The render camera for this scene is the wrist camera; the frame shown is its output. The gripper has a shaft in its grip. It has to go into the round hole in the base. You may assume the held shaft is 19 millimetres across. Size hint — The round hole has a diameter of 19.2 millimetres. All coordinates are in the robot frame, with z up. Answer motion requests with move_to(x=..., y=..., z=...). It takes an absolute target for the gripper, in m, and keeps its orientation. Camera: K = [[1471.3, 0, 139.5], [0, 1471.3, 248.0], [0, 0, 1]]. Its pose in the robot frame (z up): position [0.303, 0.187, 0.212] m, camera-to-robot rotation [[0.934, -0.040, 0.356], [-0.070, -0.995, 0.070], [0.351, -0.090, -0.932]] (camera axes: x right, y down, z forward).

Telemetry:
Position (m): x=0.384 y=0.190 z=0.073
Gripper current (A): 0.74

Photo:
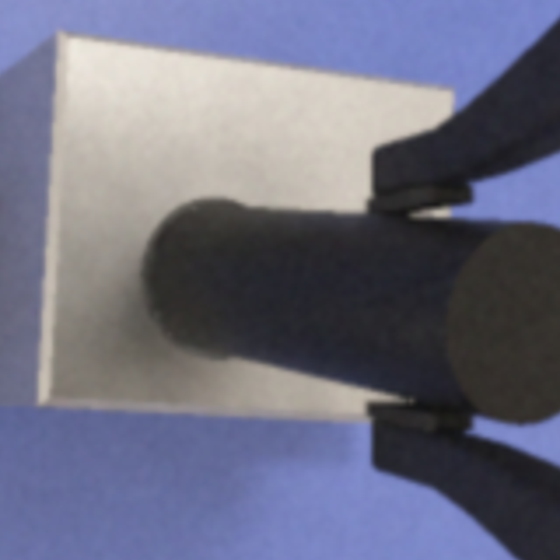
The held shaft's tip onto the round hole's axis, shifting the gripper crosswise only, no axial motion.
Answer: move_to(x=0.385, y=0.190, z=0.073)

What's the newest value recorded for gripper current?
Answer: 0.74 A

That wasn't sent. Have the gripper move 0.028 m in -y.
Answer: move_to(x=0.384, y=0.162, z=0.073)
